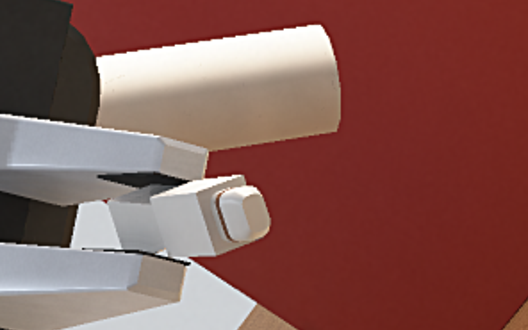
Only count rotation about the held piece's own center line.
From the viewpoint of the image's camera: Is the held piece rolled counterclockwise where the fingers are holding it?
yes

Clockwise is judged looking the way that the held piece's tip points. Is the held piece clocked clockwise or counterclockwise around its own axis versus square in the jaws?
clockwise

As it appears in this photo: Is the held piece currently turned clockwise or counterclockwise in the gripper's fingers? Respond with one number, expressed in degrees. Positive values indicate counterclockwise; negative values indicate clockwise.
+31

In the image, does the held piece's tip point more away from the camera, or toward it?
toward
